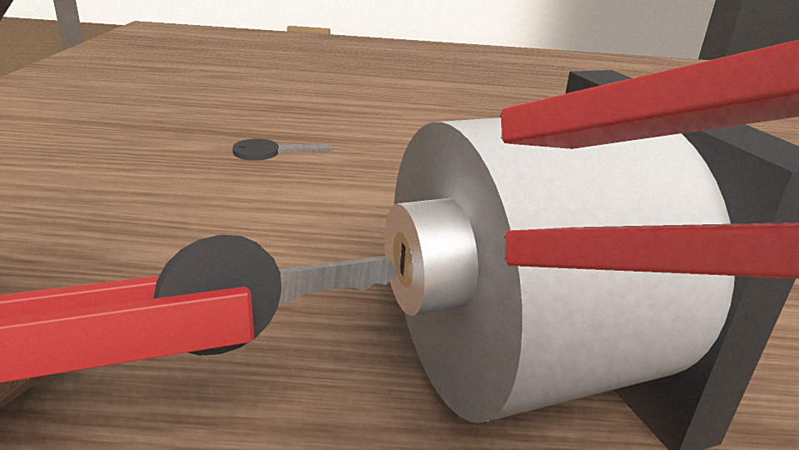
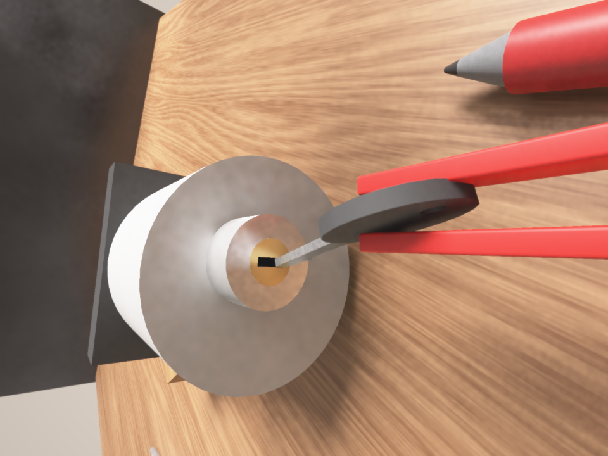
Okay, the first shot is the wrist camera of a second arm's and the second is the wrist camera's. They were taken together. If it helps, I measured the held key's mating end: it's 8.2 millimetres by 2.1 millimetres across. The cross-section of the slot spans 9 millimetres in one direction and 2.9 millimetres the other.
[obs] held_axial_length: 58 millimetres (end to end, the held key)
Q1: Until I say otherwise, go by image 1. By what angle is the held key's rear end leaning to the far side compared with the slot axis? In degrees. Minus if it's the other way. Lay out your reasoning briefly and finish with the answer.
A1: If it were straight, the held key would be seen about 72° from end-on
It's seen about 56° from end-on
Its rear end leans 72 - 56 = 16° to the near side, so its tip points to the far side
=> -16

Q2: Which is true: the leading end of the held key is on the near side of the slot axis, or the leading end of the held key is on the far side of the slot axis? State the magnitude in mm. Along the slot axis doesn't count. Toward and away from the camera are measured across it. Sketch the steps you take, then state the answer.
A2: Image 1: tip at [394, 271], slot at [402, 259]
Image 2: tip at [283, 263], slot at [270, 262]
Let g be the gap along the axis, d the offset away from image 1's camera, and s the offset downward in image 1
s ≈ 2.6 mm
In image 1 it looks 2.5 mm out along the axis: 0.94 g + 0.33 d = 2.5
In image 2 it looks 0.1 mm across the axis (down is positive): 0.82 d - 0.58 s = 0.1
Solving: g = 2.0 mm, d = 2.0 mm
=> Far side, 2.0 mm

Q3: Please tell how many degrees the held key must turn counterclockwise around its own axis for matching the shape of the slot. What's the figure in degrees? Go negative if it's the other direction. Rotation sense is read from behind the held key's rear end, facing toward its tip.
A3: -7

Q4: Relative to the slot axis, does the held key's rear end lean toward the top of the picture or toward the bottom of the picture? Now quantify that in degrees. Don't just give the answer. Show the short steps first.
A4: Tip at [394, 271]
30 mm back along its center line: [285, 286]
If it were straight, that would be at [276, 289]
The difference has a component of 1.2 px toward the top of the picture
At about 4.31 px/mm, that's 1.2 / 4.31 = 0.3 mm
Its rear end leans asin(0.3 / 30) = 1° that way, so its tip points toward the bottom of the picture
=> Up, 1 deg
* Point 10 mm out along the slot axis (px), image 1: [365, 265]
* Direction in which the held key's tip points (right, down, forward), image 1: [0.82, -0.07, 0.57]
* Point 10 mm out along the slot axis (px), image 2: [290, 263]
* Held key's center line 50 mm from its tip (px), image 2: [415, 207]
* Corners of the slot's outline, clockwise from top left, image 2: [258, 256], [283, 258], [283, 267], [257, 266]
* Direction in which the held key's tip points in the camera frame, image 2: [-0.49, 0.26, 0.83]
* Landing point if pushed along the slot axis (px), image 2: [279, 263]
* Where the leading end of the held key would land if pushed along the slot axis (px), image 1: [401, 270]

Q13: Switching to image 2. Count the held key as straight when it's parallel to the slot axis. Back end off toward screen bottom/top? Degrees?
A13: Toward screen top, 12°

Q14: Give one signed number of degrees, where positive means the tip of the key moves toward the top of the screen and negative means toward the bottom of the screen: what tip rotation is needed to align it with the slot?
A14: 12
